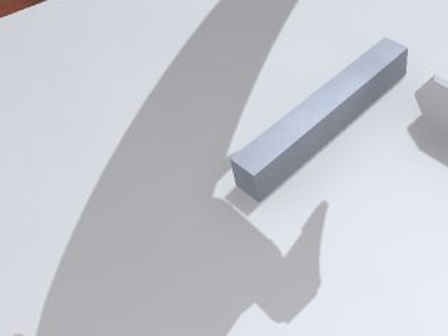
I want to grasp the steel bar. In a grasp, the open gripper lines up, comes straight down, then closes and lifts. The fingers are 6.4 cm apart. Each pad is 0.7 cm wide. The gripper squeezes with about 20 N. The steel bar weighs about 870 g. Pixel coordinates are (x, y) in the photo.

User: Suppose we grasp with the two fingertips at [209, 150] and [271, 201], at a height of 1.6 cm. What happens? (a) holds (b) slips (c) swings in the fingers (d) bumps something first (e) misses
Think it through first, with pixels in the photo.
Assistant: Way in: clear.
The fingers overlap it by 1.3 cm from their tips.
Width at the pads: 2.2 cm
Once gripped, the pads press on it head-on.
Weight: about 870 g
Center of mass: [328, 111], 8.4 cm horizontally from the middle of where it's gripped
That's more twist than the pads can resist.
Answer: c
